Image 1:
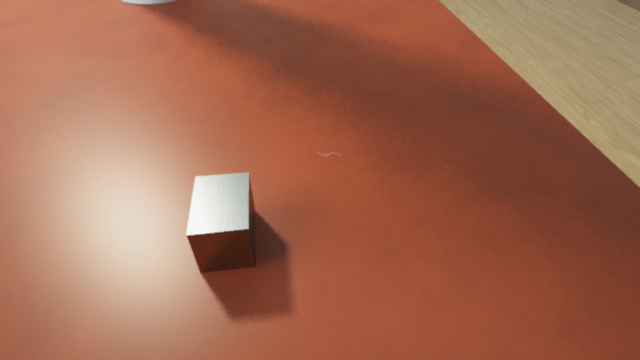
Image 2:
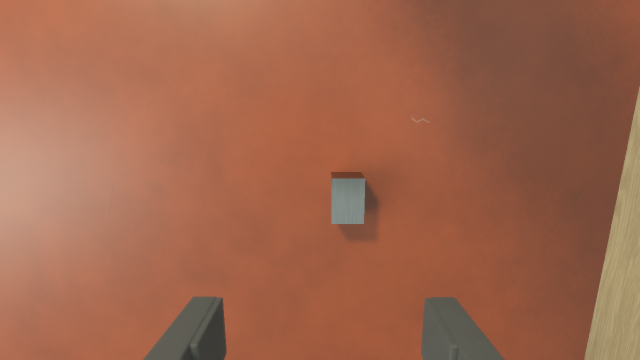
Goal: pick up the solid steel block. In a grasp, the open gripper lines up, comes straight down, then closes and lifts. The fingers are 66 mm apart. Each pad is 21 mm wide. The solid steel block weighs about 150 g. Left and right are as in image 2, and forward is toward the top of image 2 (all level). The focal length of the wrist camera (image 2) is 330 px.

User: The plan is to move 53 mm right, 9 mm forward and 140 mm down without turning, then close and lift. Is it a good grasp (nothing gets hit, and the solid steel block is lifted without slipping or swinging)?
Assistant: No.

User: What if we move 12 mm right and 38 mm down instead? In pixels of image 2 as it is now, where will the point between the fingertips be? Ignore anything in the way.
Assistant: [350, 271]

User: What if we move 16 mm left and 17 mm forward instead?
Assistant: [273, 279]

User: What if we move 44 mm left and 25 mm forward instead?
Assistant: [186, 254]

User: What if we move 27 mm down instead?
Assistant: [323, 283]

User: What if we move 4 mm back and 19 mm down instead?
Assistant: [323, 303]

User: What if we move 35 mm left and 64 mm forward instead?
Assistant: [207, 133]

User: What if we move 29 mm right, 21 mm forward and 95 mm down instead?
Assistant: [371, 193]

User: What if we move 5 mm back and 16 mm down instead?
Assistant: [323, 309]
